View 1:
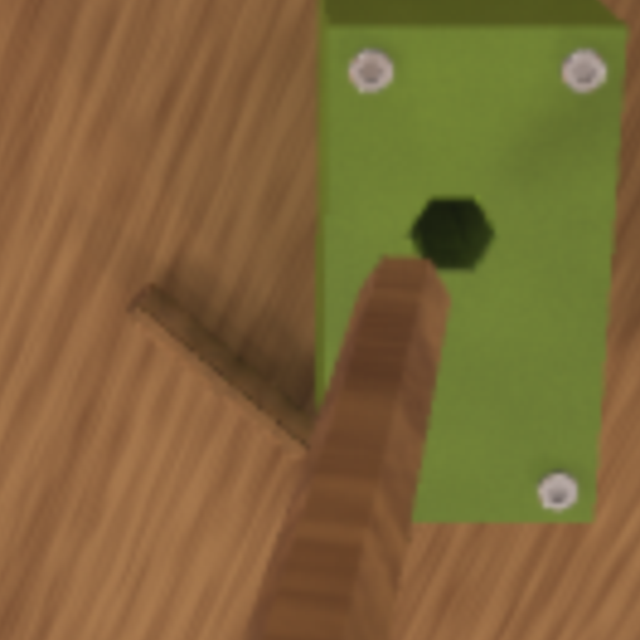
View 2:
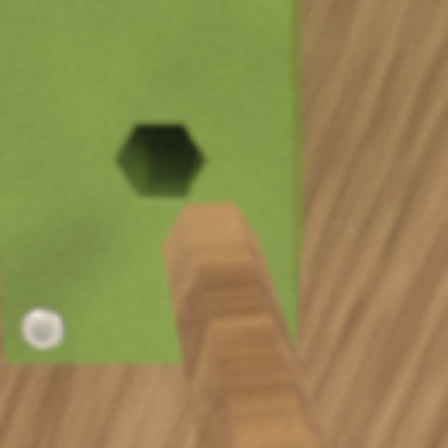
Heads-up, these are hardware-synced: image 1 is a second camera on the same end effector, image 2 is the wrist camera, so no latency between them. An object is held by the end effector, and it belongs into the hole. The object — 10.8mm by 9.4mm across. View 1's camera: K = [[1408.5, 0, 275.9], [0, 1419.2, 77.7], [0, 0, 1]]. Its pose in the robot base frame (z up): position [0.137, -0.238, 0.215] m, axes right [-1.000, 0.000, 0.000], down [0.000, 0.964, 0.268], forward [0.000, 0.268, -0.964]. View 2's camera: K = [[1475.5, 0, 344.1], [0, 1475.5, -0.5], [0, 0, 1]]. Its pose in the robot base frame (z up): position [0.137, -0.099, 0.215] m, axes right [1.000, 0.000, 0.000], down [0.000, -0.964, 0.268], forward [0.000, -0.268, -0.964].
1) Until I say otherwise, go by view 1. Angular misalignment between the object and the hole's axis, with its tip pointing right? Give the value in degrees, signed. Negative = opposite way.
11
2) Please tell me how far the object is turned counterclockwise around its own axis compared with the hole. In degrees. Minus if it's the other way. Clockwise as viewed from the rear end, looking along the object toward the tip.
0
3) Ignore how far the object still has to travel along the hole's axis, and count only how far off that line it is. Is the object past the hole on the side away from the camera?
No
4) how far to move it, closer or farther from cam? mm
farther, 3.2 mm
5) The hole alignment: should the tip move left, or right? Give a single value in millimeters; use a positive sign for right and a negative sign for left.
7.4
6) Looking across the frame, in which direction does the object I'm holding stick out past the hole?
To the left.
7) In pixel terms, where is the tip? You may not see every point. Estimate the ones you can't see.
(405, 292)
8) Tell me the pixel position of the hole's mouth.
(452, 235)
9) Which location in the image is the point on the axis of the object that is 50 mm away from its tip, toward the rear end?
(342, 538)
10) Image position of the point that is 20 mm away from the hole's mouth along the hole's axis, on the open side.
(472, 299)
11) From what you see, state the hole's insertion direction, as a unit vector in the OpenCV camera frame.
[0.00, -0.27, 0.96]
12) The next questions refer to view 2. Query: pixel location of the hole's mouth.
(160, 162)
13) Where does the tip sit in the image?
(209, 240)
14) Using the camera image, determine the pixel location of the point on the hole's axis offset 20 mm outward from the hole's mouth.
(139, 228)
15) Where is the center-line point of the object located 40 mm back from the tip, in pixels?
(258, 429)
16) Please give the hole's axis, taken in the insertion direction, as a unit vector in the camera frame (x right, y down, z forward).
[0.00, -0.27, 0.96]
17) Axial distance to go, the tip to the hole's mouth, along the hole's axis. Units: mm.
20.6 mm
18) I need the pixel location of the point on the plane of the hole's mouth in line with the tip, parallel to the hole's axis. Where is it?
(224, 170)
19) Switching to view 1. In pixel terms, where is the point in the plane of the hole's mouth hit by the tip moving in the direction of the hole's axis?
(391, 227)
